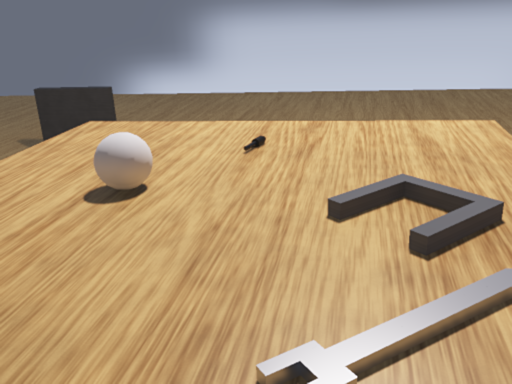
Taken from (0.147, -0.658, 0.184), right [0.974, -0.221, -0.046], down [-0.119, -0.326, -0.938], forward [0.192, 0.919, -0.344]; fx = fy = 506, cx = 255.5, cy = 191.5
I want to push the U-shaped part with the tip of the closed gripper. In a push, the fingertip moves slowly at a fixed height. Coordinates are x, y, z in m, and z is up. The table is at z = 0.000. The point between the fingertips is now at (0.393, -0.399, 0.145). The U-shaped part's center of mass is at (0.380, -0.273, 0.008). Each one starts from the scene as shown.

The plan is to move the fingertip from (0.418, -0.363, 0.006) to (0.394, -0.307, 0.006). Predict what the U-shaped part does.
It slides along with almost no turn.

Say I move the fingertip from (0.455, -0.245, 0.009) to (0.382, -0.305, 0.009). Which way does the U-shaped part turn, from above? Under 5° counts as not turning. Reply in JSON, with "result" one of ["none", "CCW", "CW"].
{"result": "CW"}

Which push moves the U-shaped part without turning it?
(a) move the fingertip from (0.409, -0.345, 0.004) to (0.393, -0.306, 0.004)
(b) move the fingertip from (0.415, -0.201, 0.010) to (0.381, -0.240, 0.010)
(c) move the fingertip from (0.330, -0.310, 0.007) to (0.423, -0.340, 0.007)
(a)

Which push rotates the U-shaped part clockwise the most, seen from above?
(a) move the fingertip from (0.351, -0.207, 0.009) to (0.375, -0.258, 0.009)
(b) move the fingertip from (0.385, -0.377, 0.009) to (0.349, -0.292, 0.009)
(b)

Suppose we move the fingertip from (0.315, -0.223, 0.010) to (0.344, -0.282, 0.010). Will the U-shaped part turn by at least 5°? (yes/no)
yes
